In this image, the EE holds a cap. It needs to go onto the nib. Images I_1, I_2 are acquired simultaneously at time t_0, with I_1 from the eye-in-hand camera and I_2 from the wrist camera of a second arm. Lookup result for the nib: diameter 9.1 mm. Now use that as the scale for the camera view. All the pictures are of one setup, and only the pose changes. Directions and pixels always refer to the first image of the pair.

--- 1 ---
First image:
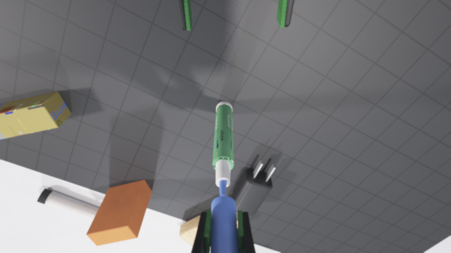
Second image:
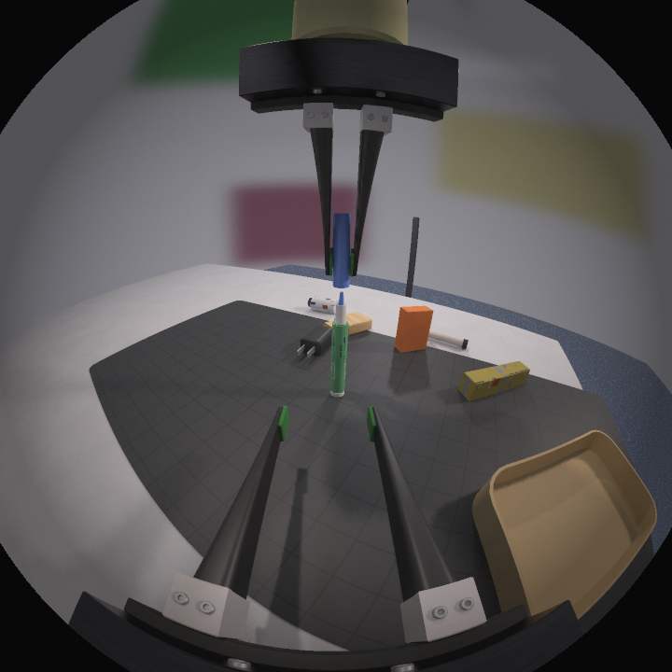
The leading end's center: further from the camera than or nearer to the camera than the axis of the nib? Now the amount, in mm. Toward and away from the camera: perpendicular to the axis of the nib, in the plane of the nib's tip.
further, 1.7 mm
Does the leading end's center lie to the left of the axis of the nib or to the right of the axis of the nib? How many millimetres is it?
right, 0.6 mm
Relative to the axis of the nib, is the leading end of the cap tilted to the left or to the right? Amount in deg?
left, 2 degrees

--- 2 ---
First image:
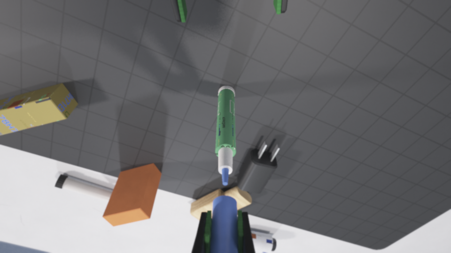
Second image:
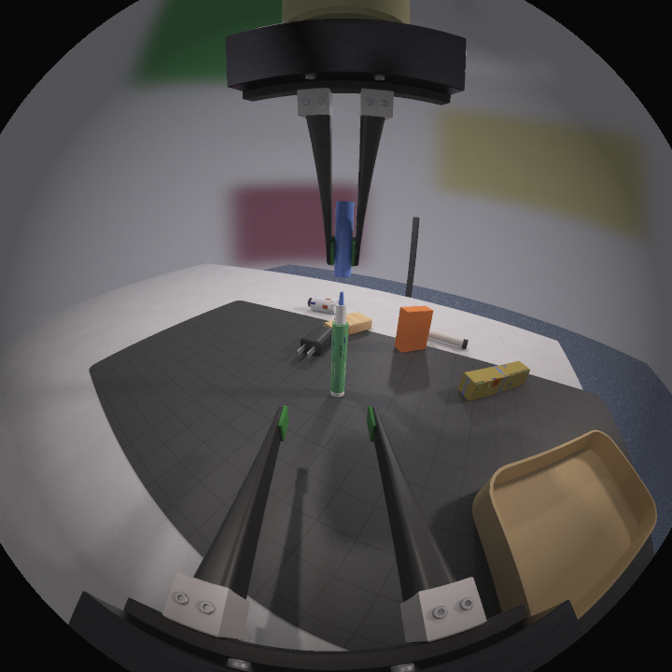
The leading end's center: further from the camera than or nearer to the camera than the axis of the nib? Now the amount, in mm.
0.0 mm
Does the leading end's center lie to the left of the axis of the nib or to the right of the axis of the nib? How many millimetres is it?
0.0 mm
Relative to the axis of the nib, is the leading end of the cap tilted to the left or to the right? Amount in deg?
0 degrees

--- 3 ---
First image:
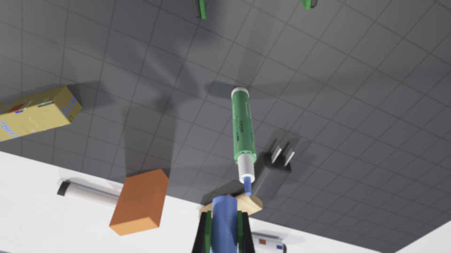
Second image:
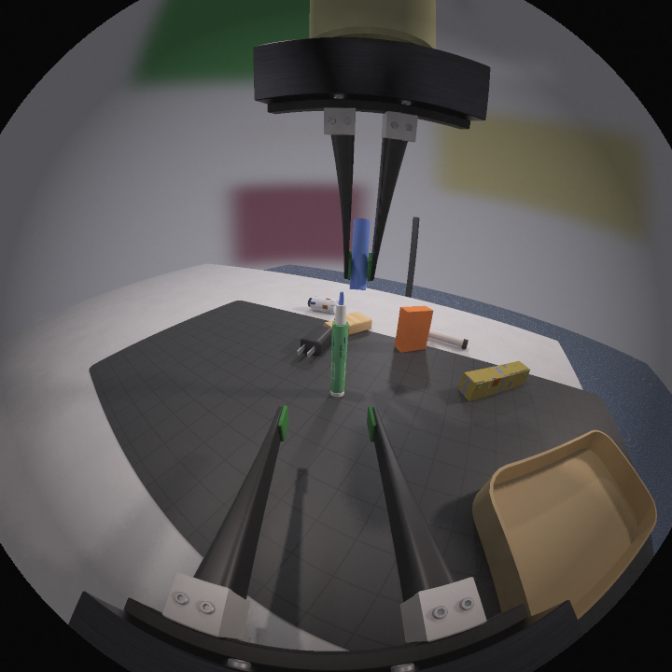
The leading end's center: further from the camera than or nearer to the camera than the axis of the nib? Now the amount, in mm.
further, 2.1 mm
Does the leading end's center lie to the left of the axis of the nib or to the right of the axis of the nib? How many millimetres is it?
left, 12.3 mm
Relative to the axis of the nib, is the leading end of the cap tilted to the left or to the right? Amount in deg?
right, 2 degrees

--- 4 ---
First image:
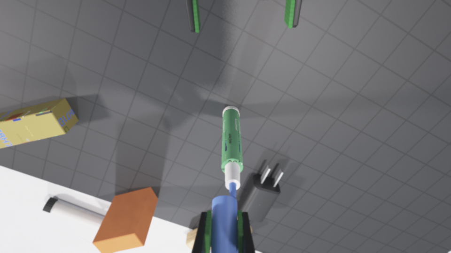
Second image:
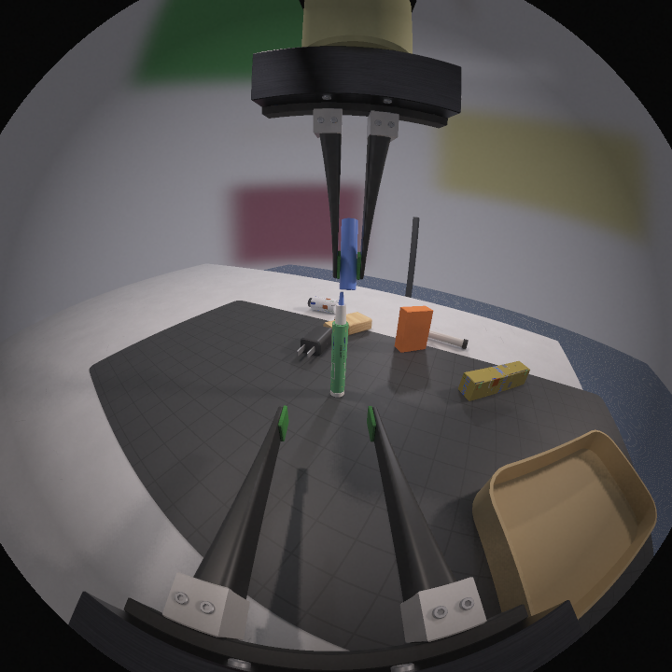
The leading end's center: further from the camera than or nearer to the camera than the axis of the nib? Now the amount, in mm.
nearer, 0.2 mm
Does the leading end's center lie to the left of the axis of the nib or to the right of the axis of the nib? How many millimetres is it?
left, 4.4 mm
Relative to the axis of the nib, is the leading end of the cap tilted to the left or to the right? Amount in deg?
0 degrees
